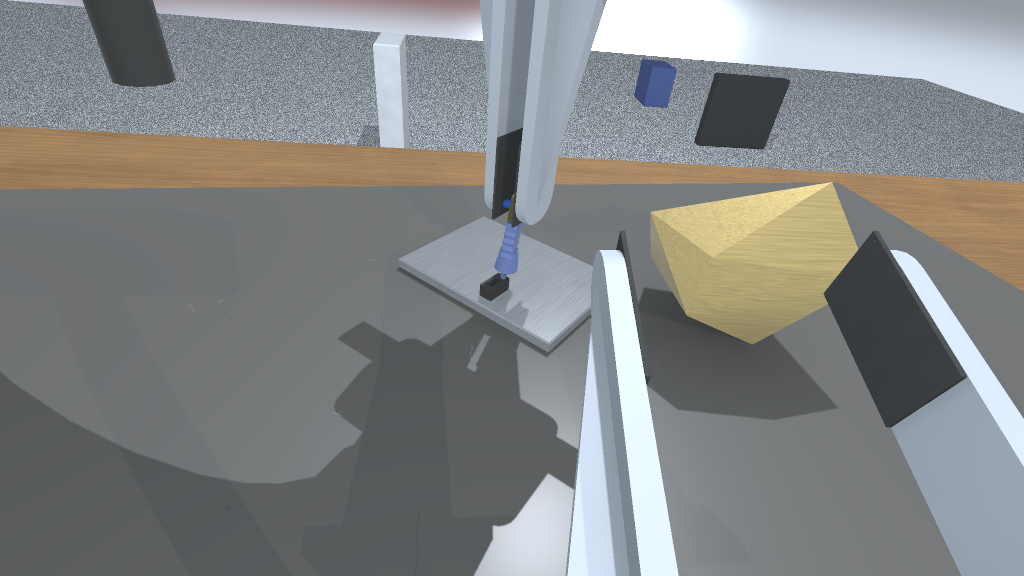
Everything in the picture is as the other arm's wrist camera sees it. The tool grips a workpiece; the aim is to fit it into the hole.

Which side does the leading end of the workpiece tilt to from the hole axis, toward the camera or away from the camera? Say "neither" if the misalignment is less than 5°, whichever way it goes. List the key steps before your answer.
If it were straight, the workpiece would be seen about 55° from end-on
It's seen about 57° from end-on
Its top leans 57 - 55 = 2° away from the camera, so its leading end points toward the camera
Final answer: neither
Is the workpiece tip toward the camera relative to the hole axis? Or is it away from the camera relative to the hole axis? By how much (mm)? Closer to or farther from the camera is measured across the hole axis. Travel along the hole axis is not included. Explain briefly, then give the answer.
Leading end at (504, 276), hole at (495, 281)
Gap along the axis ≈ 0.7 mm
Pushed straight in, it lands at (503, 277)
Its miss has a component of 4.6 px away from the camera
Scale that way ≈ 1.16 px/mm
Offset = 4.6 / 1.16 = 4.0 mm
Final answer: away, 4.0 mm
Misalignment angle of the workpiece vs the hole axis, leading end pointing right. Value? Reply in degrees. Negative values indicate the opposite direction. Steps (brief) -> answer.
Leading end at (504, 276)
20 mm back along its center line: (511, 241)
If it were straight, that would be at (507, 241)
The difference has a component of 4.0 px right
At about 2.11 px/mm, that's 4.0 / 2.11 = 1.9 mm
Its top leans asin(1.9 / 20) = 5° that way, so its leading end points left
Final answer: -5
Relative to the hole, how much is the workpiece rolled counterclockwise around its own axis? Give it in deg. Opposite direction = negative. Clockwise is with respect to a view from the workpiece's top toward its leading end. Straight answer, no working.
24
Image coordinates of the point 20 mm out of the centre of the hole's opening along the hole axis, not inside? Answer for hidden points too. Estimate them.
(497, 246)
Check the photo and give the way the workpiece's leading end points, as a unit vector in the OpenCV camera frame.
[-0.19, 0.81, 0.56]
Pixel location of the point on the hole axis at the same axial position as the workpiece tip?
(495, 280)
